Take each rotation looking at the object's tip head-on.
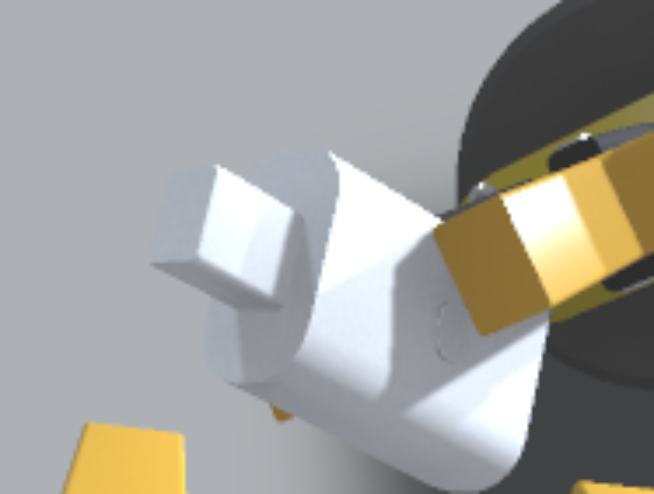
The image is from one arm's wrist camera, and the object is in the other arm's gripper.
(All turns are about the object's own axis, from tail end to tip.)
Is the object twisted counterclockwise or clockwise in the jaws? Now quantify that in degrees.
23° clockwise

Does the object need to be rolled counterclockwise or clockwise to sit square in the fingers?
Counterclockwise
